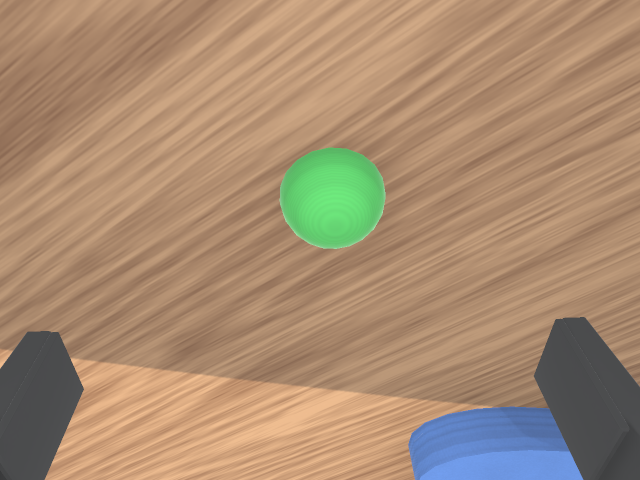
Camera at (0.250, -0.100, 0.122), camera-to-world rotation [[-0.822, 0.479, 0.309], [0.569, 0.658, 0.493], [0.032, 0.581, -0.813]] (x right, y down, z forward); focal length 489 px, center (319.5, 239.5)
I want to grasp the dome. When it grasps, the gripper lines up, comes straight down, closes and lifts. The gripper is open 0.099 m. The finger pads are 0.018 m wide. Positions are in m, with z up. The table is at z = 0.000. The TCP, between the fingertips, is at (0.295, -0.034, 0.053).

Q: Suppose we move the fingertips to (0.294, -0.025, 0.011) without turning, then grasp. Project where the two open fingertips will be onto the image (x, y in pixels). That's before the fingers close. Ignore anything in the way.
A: (155, 263) and (499, 255)

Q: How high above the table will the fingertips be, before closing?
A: 0.011 m

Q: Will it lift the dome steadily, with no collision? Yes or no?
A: No
